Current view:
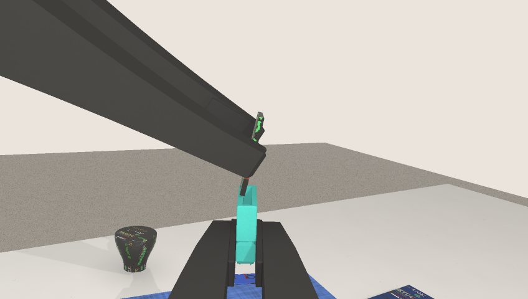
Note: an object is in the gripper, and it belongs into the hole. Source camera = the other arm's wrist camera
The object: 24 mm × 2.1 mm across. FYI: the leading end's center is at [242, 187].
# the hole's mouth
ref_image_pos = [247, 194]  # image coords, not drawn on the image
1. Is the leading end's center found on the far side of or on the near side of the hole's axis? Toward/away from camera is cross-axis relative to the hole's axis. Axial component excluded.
Far side
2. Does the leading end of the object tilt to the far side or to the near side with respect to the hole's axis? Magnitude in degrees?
1 degree to the near side
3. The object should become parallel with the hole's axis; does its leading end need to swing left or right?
Right
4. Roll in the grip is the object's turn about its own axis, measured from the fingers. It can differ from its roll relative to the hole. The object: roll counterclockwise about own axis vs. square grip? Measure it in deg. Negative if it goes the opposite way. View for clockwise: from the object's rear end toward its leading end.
-2
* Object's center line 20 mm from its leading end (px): [254, 142]
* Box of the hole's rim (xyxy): [242, 186, 251, 204]
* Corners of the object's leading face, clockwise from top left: [240, 180], [245, 181], [244, 196], [239, 195]
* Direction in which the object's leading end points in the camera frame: [-0.24, 0.96, 0.16]
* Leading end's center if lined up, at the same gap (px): [247, 192]
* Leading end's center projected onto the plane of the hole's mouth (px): [242, 190]
